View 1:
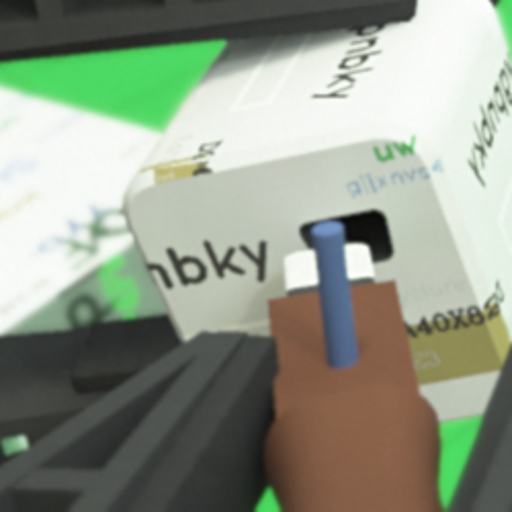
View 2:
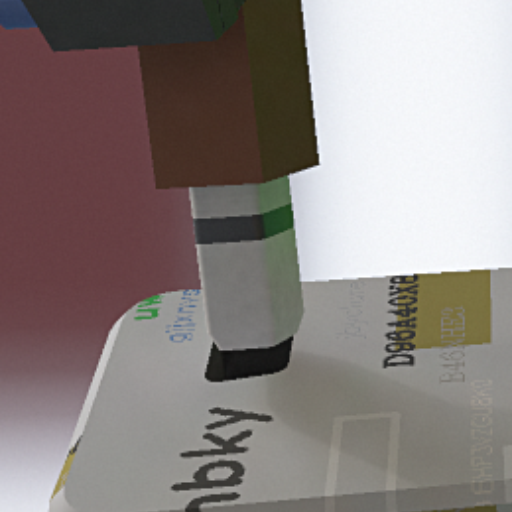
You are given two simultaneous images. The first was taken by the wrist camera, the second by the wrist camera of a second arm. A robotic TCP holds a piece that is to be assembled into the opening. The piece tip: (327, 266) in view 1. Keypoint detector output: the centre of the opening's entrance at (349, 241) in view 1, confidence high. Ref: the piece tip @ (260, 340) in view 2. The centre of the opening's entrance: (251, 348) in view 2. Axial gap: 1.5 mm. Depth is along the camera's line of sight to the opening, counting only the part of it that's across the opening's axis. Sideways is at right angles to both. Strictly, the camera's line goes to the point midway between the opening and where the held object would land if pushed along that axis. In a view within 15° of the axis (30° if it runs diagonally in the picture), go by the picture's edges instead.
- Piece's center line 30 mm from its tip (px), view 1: (361, 495)
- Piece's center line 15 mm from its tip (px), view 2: (229, 76)
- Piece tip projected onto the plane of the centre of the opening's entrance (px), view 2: (264, 362)
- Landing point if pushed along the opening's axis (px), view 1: (332, 255)
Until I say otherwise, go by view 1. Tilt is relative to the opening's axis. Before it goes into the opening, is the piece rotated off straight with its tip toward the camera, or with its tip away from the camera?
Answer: It's rotated with its tip away from the camera.
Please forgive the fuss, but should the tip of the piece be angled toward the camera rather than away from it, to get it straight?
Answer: Yes
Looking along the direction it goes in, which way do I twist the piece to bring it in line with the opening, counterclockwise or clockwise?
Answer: Twist it 13.6° counterclockwise.
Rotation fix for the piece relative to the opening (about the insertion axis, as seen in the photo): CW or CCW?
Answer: CCW
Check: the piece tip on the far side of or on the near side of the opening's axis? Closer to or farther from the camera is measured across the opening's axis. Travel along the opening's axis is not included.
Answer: Far side
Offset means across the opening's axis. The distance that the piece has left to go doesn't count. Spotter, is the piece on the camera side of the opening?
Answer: No
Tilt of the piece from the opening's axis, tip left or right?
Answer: Left
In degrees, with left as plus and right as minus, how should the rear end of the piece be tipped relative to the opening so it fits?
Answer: +14.1°
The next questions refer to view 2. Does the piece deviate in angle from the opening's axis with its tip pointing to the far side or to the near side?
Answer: Near side
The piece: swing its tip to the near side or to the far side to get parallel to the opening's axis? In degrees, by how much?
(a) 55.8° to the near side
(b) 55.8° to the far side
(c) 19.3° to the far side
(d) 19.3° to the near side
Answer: c
